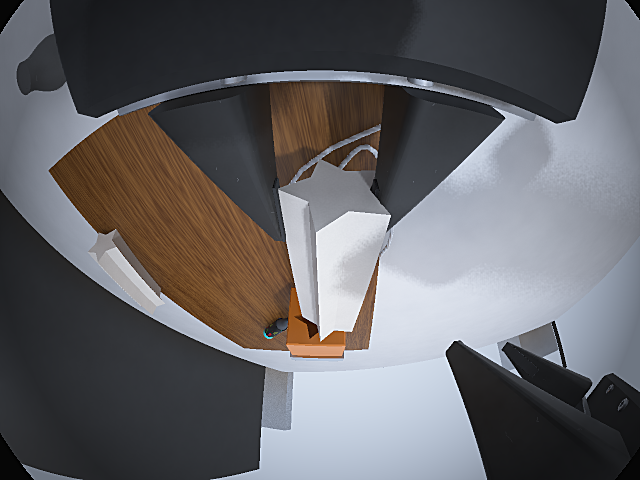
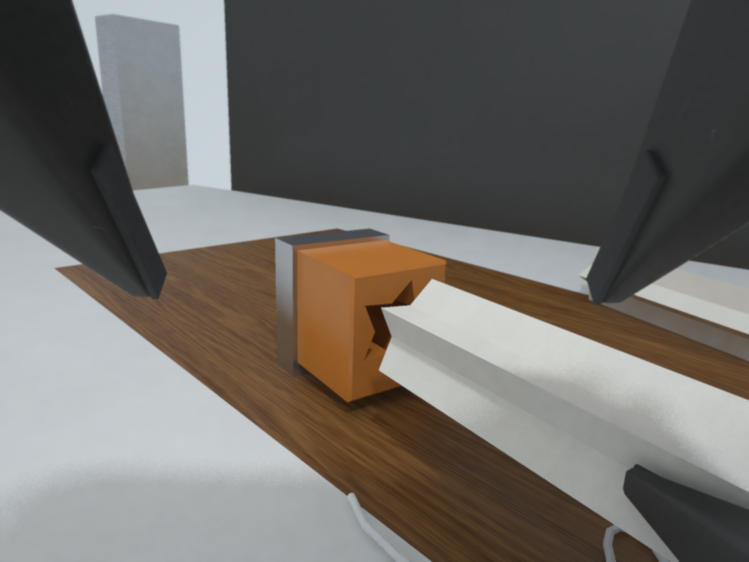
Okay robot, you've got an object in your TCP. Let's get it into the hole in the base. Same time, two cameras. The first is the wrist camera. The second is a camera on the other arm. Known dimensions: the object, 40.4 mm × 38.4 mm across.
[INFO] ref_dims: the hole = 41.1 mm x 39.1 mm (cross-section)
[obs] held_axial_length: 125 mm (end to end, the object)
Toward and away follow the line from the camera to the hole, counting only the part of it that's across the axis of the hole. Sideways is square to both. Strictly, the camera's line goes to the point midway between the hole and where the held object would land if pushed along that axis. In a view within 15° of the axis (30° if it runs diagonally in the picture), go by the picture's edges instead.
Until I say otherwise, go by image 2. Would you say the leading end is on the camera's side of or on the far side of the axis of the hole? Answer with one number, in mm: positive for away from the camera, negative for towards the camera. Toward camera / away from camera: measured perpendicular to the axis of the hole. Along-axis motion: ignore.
-12.5
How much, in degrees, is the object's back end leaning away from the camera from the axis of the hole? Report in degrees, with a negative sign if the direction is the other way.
0
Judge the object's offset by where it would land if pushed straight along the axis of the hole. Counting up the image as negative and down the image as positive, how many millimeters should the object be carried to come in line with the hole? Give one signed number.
+2.0 mm
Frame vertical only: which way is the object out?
Toward the top
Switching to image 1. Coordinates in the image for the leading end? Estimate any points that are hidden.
[329, 316]
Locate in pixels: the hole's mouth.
[318, 317]
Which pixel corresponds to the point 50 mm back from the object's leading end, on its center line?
[331, 288]
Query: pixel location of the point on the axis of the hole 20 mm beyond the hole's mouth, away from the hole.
[317, 309]
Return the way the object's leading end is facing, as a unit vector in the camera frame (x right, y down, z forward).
[0.00, 0.64, 0.76]
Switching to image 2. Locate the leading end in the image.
[415, 331]
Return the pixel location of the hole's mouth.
[397, 326]
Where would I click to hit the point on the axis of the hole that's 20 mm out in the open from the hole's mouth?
[426, 342]
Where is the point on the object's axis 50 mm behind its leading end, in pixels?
[514, 381]
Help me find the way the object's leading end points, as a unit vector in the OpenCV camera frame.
[-0.57, -0.25, 0.78]
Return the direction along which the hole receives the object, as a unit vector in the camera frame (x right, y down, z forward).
[-0.57, -0.26, 0.78]
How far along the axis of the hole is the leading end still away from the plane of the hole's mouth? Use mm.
24.1 mm
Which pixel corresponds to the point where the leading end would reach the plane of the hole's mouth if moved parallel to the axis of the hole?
[380, 312]
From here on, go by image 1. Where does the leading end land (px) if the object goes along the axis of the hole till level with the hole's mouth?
[328, 326]
